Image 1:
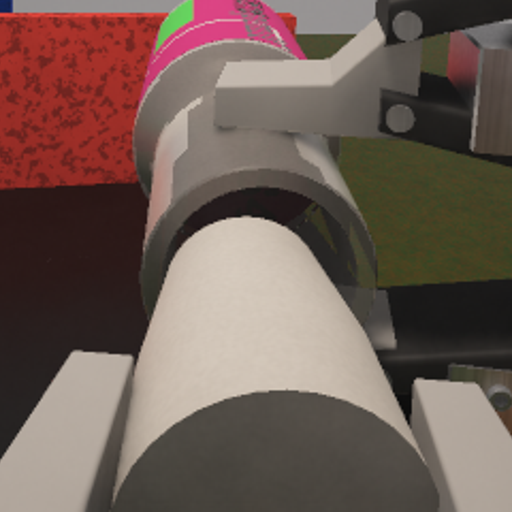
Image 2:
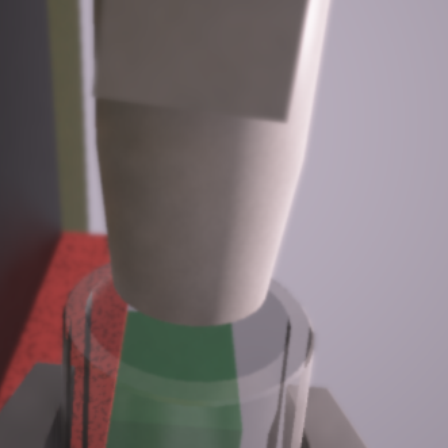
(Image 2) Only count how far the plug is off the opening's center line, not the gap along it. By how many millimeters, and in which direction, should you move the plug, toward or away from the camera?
2.7 mm toward the camera
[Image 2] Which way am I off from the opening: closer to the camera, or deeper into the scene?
Deeper into the scene.
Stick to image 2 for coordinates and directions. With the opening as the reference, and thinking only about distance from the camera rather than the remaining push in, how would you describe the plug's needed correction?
Closer to the camera
